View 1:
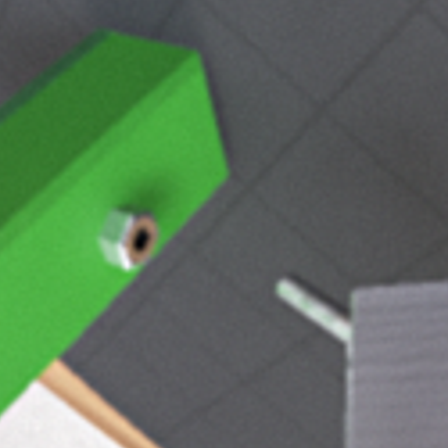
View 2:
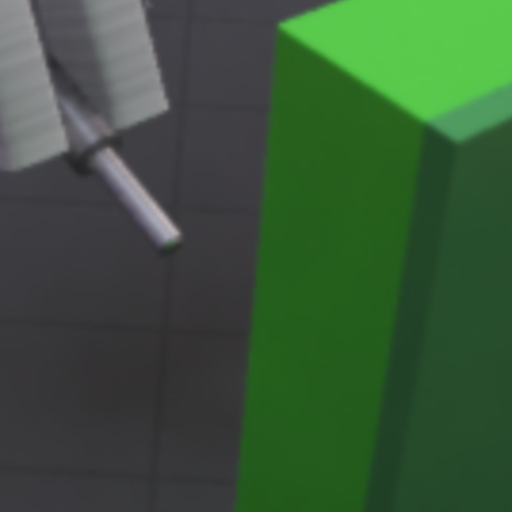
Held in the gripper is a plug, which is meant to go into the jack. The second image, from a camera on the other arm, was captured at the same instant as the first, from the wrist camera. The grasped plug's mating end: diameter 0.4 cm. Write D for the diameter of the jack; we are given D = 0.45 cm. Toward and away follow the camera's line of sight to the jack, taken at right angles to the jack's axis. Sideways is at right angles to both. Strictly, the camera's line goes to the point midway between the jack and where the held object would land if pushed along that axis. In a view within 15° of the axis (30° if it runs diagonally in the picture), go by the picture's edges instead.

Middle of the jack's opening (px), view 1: (141, 240)
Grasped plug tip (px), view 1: (285, 283)
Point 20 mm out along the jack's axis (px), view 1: (239, 274)
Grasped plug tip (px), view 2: (173, 248)
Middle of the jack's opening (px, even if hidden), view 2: (309, 353)
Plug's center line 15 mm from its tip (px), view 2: (110, 170)
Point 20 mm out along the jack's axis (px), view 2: (208, 271)
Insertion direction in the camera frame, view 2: [0.61, 0.50, -0.62]
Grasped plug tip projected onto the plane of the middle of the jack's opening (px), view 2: (309, 360)
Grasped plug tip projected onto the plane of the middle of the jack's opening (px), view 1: (145, 236)

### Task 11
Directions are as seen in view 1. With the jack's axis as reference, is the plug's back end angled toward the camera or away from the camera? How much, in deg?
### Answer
11 degrees toward

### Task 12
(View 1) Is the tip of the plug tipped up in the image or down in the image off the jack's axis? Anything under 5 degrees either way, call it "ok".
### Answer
Up

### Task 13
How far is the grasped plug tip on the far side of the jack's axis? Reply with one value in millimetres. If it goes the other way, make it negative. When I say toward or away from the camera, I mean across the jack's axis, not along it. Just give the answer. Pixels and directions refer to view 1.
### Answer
0.8

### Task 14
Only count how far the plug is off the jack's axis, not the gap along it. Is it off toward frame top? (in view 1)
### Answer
Yes

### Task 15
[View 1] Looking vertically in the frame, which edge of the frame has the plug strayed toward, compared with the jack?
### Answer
The top edge

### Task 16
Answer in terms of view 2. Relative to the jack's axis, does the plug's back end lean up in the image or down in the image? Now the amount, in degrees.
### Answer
11 degrees up
